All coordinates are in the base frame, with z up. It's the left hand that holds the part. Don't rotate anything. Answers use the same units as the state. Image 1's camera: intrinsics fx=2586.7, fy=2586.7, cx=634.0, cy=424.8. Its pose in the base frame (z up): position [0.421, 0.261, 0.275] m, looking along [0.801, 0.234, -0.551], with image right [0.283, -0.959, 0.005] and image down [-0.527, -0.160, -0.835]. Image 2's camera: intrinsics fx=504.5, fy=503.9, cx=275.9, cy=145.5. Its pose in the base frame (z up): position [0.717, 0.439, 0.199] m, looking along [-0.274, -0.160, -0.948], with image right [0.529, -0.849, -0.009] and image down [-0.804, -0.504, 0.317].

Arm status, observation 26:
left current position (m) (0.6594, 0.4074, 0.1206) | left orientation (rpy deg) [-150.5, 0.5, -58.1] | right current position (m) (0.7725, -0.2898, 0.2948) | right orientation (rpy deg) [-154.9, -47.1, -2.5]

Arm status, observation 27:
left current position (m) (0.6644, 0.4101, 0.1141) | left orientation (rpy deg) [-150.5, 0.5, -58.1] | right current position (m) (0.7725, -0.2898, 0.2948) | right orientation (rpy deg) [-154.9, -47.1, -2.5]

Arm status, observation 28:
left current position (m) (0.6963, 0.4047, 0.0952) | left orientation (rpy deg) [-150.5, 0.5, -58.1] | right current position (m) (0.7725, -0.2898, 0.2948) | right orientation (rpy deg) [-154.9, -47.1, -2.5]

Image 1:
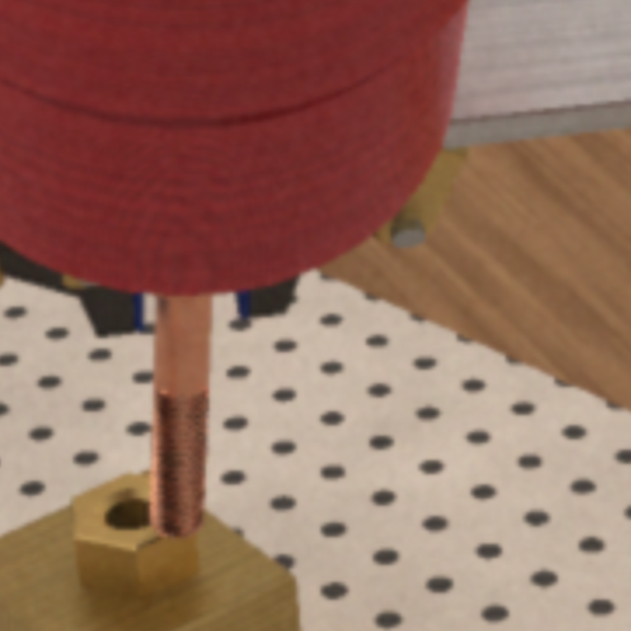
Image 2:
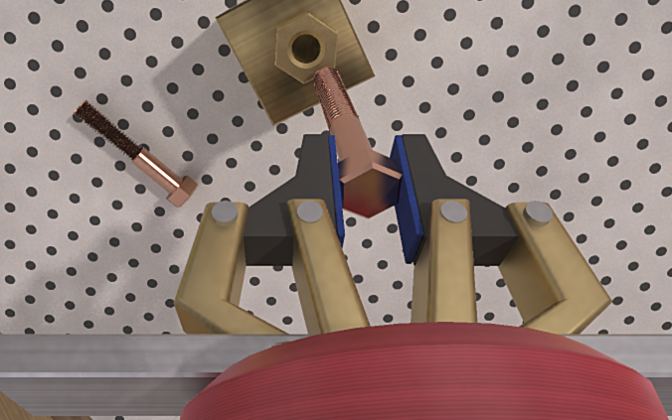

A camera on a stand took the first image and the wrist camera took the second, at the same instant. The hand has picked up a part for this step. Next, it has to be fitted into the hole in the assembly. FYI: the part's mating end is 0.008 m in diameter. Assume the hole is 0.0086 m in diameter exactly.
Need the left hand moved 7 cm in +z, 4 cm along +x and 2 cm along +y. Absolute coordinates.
(0.7363, 0.4247, 0.1652)
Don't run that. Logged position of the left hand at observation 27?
(0.6644, 0.4101, 0.1141)
